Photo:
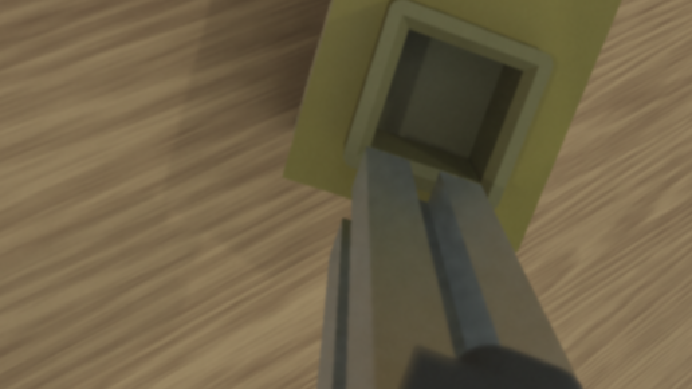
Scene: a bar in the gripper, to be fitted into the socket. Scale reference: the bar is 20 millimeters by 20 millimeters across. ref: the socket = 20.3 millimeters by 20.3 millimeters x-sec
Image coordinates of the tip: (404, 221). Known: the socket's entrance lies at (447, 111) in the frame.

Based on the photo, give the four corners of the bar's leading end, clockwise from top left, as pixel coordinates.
(366, 145), (481, 185), (439, 291), (329, 257)

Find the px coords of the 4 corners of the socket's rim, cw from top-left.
(409, 29), (525, 72), (481, 186), (370, 149)

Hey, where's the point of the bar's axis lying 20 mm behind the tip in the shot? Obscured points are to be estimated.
(411, 263)

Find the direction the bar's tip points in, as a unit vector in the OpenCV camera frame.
[-0.09, -0.40, 0.91]

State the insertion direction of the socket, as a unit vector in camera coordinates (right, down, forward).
[-0.09, -0.40, 0.91]

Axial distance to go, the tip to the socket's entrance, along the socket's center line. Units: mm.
Hard to tell from nearly end-on: probably 1 to 17 mm. A look from the side would settle it.

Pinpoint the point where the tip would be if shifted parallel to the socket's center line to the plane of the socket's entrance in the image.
(402, 210)

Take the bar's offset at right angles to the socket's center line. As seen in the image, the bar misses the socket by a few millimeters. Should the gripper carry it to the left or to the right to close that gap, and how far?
To the right, 7.8 mm

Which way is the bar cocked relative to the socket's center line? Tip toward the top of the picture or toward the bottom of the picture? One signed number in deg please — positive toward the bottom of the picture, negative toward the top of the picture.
0

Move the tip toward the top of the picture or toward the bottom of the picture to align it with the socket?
Up

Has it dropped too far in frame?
Yes

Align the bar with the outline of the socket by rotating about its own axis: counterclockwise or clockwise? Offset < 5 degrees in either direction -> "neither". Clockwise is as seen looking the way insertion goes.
neither

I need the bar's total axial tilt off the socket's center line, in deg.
0
